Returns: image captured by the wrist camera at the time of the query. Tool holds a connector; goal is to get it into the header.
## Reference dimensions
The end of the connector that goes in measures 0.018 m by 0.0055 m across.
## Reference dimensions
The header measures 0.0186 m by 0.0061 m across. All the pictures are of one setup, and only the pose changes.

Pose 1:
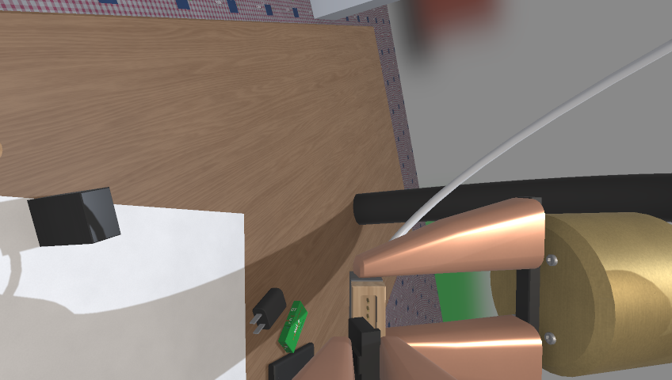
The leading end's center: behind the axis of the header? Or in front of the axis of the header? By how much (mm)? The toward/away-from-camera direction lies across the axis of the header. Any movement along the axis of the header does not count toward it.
Behind, 2.2 mm
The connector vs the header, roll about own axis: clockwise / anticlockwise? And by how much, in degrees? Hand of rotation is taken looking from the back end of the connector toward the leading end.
Anticlockwise, 0.3°
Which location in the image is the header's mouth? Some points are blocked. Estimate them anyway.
(368, 320)
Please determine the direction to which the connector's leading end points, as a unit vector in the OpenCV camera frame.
[-0.27, -0.02, 0.96]

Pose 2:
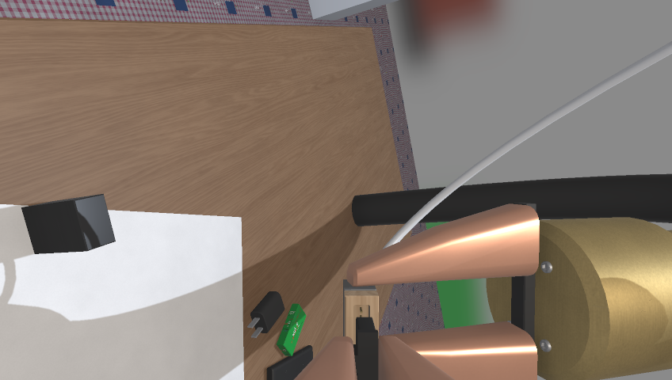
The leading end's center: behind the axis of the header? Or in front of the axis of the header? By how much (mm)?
0.0 mm
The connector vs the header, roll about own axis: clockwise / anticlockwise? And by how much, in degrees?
0.0°
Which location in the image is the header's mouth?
(361, 330)
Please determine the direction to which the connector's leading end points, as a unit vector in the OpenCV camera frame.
[0.00, -0.03, 1.00]

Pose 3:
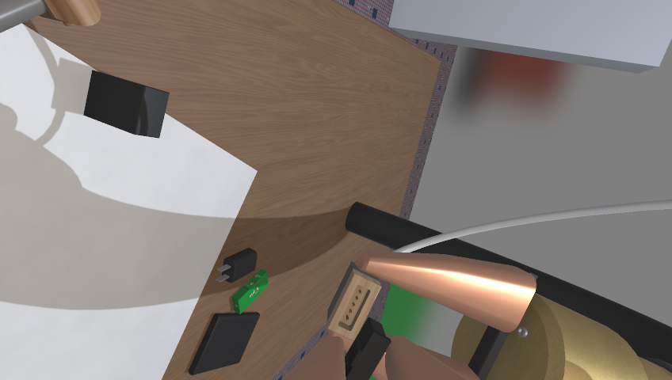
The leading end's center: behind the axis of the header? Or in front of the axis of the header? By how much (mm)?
Behind, 3.2 mm
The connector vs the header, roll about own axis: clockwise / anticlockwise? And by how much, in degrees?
Clockwise, 4.5°
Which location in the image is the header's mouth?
(354, 307)
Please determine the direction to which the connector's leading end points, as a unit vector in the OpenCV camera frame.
[-0.01, -0.03, 1.00]

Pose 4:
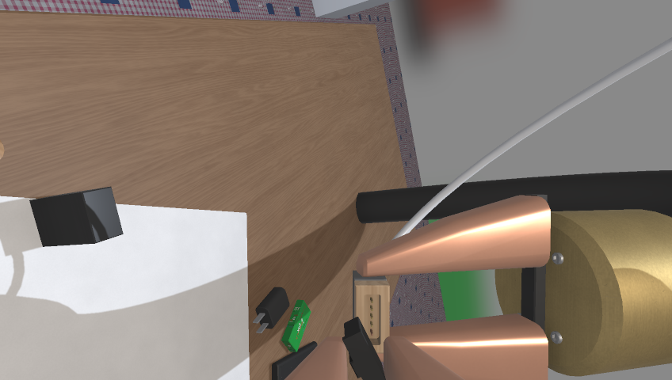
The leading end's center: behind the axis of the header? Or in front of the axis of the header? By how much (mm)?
Behind, 3.0 mm
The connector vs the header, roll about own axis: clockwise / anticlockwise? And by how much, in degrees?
Anticlockwise, 26.5°
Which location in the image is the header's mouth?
(372, 319)
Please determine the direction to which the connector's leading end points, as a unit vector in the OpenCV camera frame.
[0.00, -0.03, 1.00]

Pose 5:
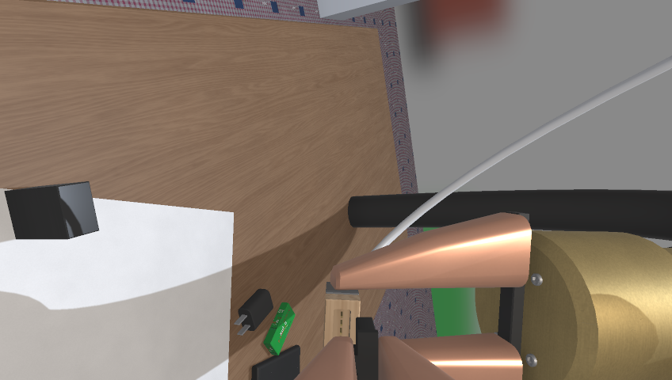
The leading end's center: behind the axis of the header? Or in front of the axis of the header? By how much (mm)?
Behind, 0.9 mm
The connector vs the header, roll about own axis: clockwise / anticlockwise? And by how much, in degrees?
Anticlockwise, 2.9°
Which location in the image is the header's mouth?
(341, 335)
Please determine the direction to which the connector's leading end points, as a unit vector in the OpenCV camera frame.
[0.00, -0.03, 1.00]

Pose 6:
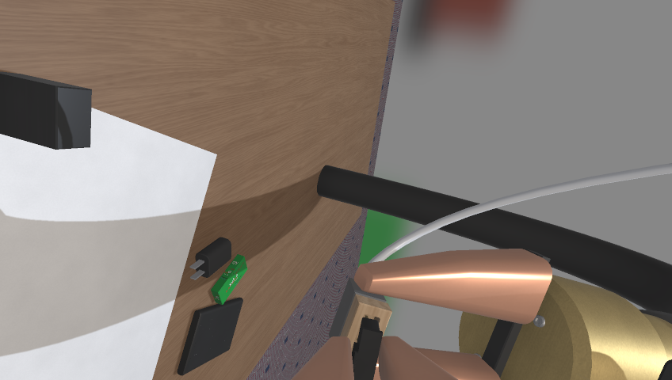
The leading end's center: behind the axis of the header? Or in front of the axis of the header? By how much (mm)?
In front, 0.2 mm
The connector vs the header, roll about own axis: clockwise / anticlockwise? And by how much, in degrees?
Anticlockwise, 6.8°
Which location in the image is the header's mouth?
(363, 340)
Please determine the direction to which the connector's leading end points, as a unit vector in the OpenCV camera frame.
[0.05, 0.03, 1.00]
